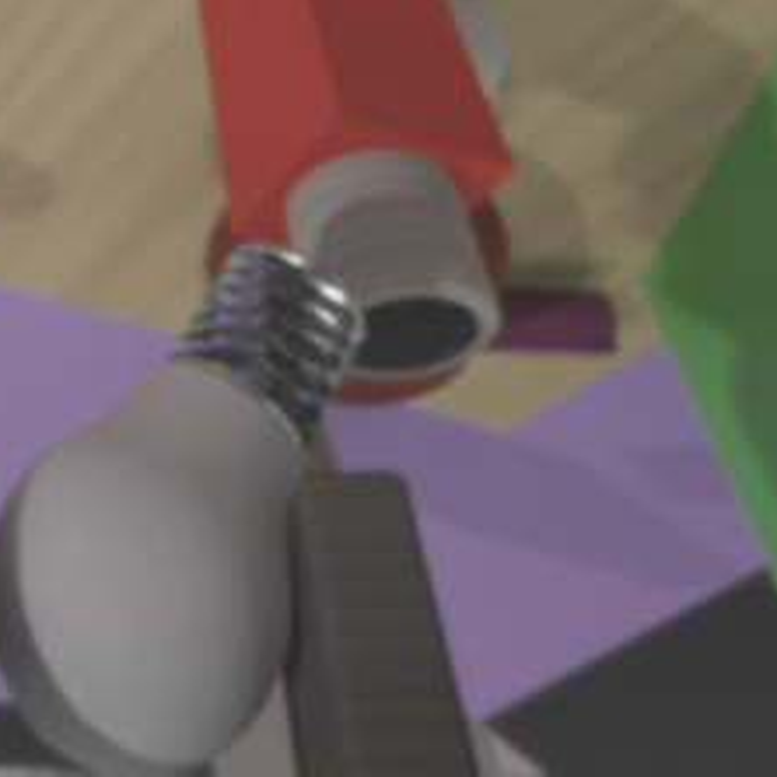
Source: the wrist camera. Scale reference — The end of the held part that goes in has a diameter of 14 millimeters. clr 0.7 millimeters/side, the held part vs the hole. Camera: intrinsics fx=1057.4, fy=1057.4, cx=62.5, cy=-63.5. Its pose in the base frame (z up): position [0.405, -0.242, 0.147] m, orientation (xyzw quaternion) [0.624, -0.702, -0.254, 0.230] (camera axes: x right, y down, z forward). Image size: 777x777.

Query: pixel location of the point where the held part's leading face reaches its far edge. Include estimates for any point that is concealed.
(305, 332)

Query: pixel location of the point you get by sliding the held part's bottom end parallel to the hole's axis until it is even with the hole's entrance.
(290, 256)

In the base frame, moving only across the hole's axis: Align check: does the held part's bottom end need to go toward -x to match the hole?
Yes

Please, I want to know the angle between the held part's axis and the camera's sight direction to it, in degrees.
62

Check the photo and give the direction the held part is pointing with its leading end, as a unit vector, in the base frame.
[0.01, -0.57, -0.82]

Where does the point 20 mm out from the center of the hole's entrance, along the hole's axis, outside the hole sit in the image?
(461, 539)

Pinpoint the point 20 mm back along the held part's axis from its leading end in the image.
(193, 480)

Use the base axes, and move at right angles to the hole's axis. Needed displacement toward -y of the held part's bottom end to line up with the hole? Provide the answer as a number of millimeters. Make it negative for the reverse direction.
12.5

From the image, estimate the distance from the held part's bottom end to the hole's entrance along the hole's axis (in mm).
3.8

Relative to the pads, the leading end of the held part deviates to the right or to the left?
Right

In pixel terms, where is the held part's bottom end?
(297, 291)

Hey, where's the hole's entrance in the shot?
(405, 335)

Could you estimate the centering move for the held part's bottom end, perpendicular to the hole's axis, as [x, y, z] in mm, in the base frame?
[-16.4, -12.5, 0.0]

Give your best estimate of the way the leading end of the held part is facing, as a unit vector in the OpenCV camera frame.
[0.56, -0.59, 0.58]

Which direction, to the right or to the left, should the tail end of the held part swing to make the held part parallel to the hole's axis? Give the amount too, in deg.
34° right

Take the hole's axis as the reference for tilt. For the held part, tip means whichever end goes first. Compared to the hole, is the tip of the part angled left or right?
Right.

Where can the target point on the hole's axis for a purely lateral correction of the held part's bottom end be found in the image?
(415, 369)

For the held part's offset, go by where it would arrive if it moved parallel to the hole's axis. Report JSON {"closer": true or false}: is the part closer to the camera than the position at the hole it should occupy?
{"closer": true}

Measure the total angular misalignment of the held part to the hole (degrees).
35

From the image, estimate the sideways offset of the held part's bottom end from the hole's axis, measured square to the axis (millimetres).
20.7
